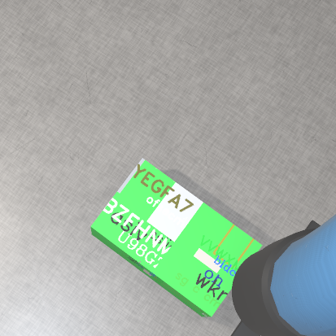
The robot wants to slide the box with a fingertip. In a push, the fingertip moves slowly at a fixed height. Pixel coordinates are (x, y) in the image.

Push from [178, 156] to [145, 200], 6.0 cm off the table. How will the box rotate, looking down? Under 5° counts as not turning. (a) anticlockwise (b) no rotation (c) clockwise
a

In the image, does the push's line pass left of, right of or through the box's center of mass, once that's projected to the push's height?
Left of it

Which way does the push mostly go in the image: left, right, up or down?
down
